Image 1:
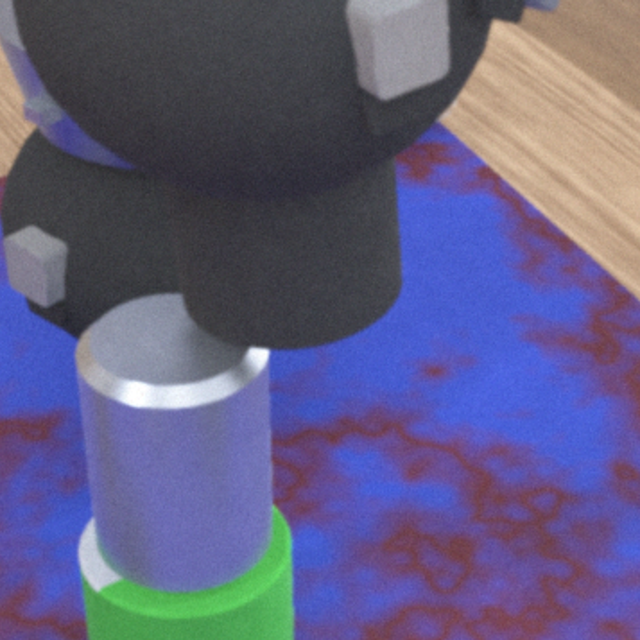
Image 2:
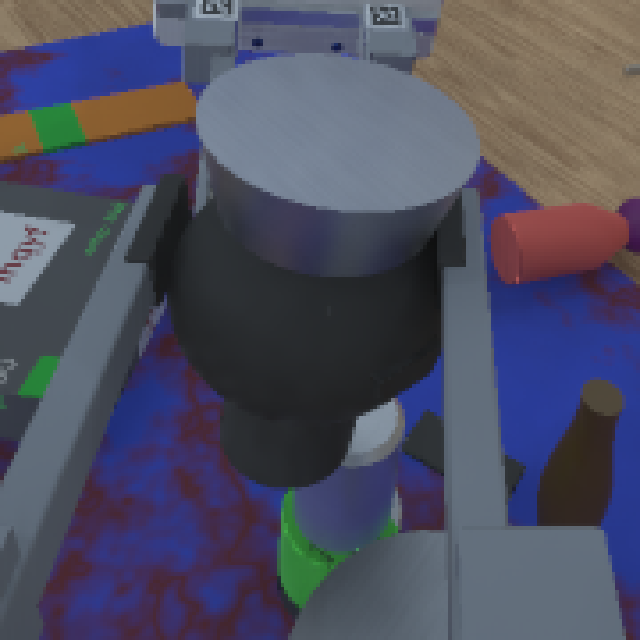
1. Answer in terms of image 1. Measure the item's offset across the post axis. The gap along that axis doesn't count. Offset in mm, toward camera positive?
-5 mm
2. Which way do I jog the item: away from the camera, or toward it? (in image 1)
toward
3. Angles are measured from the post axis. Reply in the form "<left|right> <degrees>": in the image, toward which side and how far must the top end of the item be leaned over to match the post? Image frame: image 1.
right 5
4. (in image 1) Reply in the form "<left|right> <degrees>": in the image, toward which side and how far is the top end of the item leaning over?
left 5
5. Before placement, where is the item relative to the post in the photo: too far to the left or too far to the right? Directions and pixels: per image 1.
It's too far to the right.
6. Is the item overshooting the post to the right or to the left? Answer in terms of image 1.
right
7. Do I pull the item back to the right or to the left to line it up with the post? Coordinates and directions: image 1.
left
